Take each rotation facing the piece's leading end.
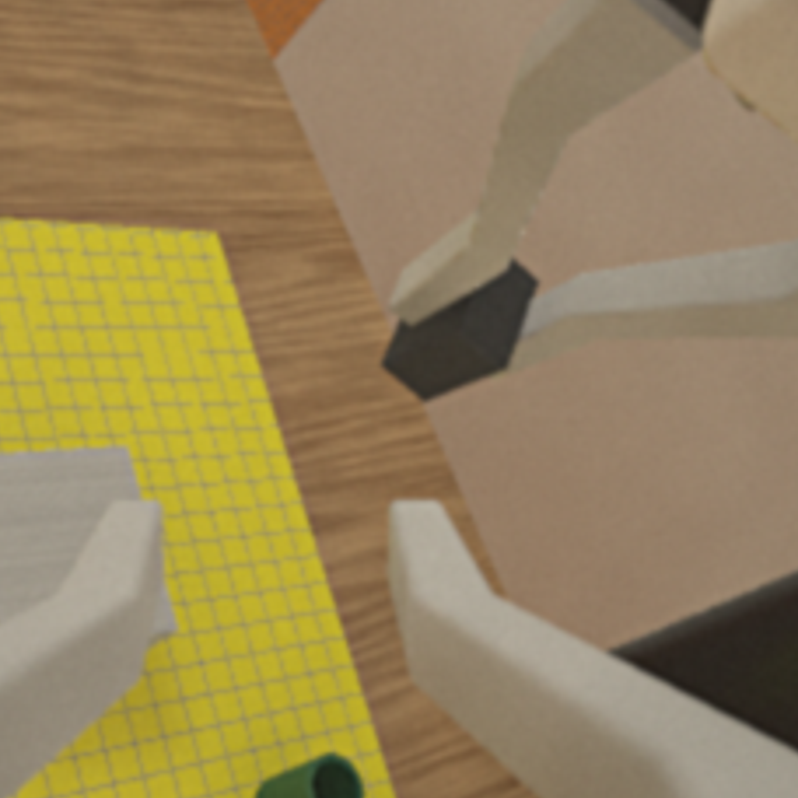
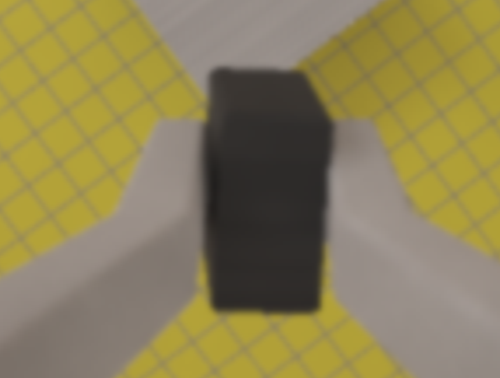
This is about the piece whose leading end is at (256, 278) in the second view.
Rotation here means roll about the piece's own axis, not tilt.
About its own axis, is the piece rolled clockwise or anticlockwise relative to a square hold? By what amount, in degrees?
6 degrees clockwise
